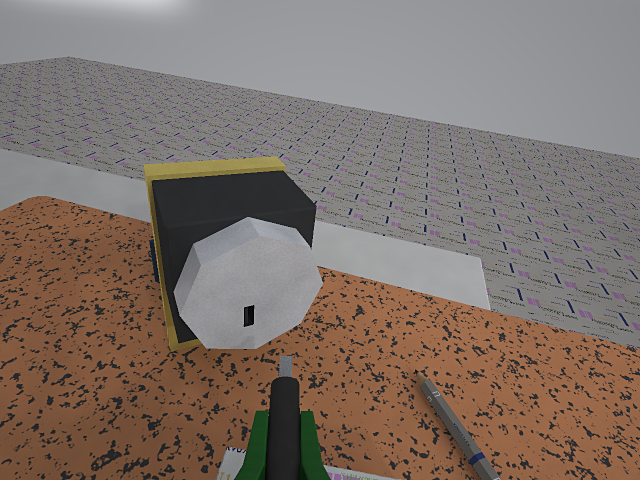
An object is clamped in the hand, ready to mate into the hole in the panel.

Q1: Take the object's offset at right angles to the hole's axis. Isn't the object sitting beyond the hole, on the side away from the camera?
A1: No
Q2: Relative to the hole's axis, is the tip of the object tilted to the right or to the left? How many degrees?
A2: 20.5° right
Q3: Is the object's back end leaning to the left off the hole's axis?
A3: yes
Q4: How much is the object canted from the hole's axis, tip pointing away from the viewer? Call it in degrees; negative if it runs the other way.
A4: 12.4
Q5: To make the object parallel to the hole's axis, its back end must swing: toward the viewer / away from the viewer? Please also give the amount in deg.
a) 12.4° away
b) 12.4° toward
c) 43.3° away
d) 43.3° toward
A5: a
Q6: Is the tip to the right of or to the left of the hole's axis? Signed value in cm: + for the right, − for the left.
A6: 0.46
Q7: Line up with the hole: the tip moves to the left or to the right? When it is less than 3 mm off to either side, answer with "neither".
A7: left
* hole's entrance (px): [248, 316]
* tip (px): [285, 366]
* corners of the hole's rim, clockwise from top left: [243, 307], [254, 304], [253, 324], [243, 327]
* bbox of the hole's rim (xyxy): [243, 304, 254, 327]
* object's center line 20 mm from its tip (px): [284, 412]
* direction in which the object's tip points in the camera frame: [-0.06, -0.47, 0.88]
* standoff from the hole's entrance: 3.61 cm
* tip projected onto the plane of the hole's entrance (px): [255, 305]
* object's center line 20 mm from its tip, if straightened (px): [307, 411]
